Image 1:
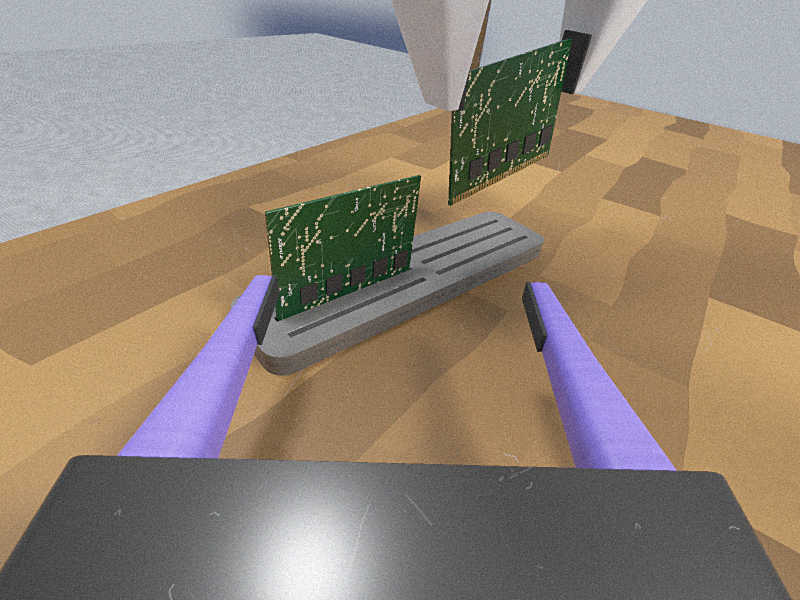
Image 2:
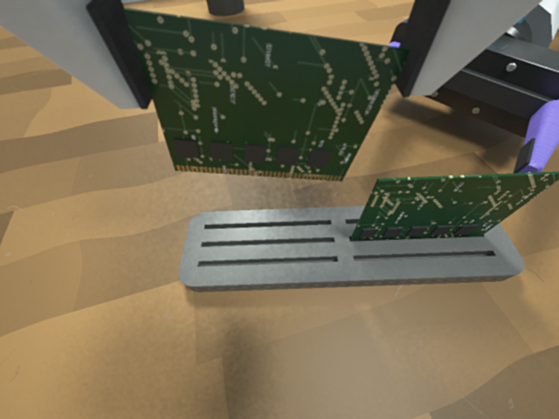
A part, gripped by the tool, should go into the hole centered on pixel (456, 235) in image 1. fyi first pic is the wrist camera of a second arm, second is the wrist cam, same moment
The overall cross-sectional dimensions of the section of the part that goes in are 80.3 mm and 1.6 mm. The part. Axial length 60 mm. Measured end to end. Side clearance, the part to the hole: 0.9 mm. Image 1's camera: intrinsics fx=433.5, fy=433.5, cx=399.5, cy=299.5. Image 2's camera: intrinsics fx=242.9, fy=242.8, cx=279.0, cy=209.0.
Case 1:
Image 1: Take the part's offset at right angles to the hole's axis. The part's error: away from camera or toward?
Toward the camera.

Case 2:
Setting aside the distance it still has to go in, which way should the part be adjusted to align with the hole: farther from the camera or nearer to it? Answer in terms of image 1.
Farther

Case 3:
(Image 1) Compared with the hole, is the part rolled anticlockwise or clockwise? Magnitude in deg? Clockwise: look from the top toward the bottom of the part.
anticlockwise, 1°

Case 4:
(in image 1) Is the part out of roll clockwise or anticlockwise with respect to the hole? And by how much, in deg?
anticlockwise, 1°

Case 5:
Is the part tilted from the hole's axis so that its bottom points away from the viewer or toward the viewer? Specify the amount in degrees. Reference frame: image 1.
away, 7°

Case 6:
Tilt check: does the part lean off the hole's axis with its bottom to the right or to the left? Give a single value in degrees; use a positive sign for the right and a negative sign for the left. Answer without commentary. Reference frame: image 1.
6

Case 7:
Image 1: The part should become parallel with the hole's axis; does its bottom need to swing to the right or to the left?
left
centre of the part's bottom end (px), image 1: (501, 178)
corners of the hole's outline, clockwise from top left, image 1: (406, 251), (495, 219), (498, 221), (409, 253)
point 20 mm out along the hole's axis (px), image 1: (461, 206)
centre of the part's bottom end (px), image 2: (262, 175)
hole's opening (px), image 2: (267, 261)
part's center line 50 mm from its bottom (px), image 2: (274, 68)
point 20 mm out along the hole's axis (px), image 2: (265, 246)
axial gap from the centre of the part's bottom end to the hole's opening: 47 mm
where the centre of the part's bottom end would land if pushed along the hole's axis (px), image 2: (268, 225)
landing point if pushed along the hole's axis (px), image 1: (483, 252)

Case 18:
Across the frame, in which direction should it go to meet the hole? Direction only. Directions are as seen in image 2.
left

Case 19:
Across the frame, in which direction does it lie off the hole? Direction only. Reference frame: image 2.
right
